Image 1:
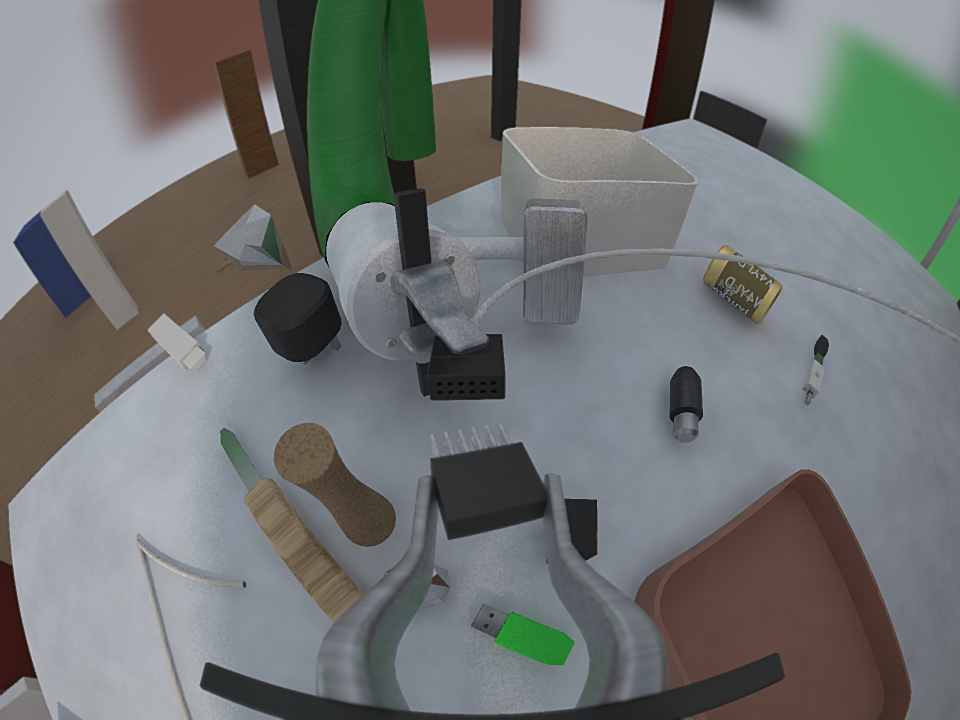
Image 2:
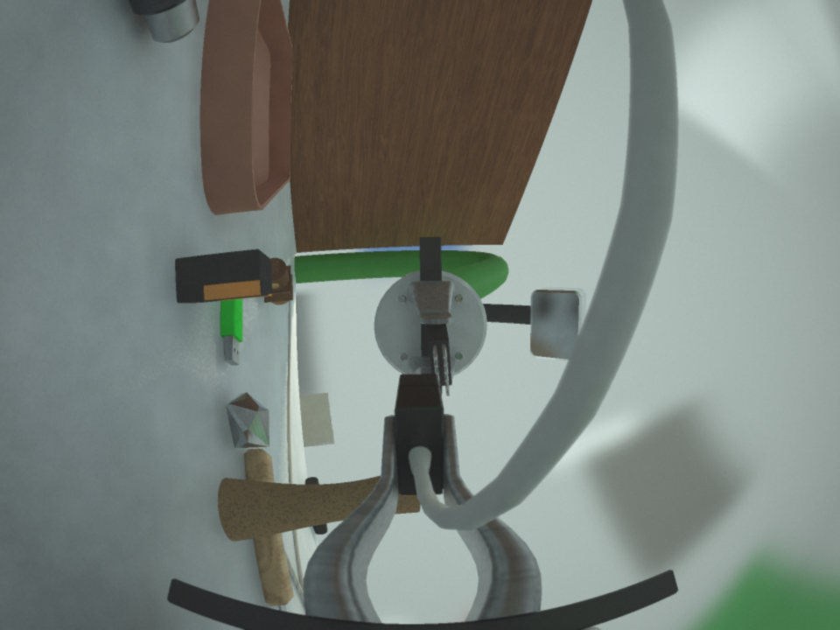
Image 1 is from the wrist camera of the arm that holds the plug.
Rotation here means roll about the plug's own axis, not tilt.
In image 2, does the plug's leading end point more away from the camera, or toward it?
Toward
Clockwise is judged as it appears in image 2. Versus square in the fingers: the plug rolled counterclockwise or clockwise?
Counterclockwise
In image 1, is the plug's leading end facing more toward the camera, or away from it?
Away
